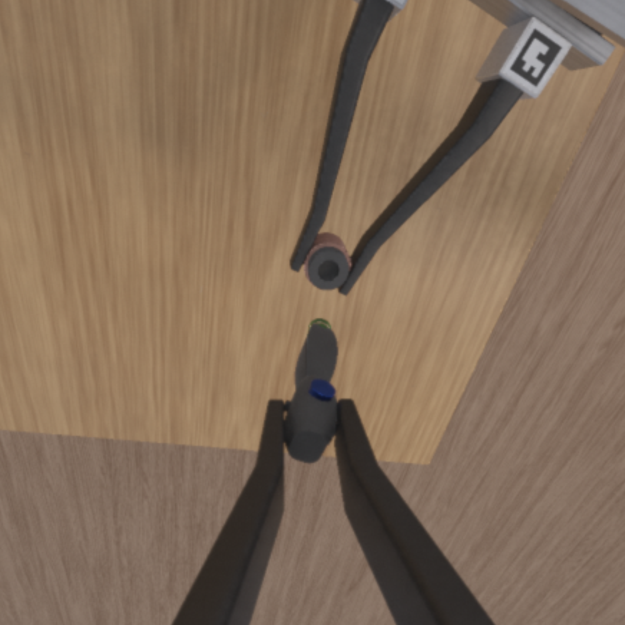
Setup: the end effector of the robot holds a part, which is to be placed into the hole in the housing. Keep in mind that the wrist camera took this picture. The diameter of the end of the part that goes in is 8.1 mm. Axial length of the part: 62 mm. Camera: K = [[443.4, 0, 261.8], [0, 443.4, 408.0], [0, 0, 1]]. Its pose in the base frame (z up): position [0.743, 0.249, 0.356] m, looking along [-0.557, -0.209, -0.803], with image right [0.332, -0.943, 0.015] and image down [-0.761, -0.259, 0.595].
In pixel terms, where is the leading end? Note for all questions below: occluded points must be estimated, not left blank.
x=319, y=328
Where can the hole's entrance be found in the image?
x=328, y=271
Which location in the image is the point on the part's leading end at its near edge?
x=317, y=318
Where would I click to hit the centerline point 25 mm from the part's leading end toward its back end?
x=315, y=365
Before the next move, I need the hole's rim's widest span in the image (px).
22 px
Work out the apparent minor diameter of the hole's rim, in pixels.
20 px
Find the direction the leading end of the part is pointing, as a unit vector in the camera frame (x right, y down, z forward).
[0.15, -0.60, 0.79]
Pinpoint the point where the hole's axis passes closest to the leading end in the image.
x=340, y=314
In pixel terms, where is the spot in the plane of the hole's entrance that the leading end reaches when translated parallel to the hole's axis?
x=312, y=283
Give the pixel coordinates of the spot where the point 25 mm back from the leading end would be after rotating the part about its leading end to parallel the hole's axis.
x=325, y=363
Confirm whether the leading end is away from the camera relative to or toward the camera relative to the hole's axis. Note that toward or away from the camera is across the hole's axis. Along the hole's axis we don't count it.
away
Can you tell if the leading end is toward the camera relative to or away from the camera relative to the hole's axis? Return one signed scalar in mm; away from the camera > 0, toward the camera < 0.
3.3
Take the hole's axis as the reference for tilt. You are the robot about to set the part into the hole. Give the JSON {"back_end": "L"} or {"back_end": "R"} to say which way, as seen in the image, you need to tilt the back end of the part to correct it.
{"back_end": "R"}
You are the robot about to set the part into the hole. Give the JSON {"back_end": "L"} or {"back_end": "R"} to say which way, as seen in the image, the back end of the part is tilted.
{"back_end": "L"}
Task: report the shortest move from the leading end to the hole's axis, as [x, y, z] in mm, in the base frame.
[7.2, -4.4, 0.2]
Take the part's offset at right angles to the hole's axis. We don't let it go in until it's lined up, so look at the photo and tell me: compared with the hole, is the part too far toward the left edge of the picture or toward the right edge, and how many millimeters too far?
Toward the left edge, 7.8 mm
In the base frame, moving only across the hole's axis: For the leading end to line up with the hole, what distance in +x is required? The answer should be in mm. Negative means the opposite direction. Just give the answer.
7.2
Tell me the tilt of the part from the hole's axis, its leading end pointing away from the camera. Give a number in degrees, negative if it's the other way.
-1
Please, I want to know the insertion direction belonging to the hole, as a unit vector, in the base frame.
[-0.01, -0.06, -1.00]
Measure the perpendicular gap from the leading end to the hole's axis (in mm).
8.5 mm
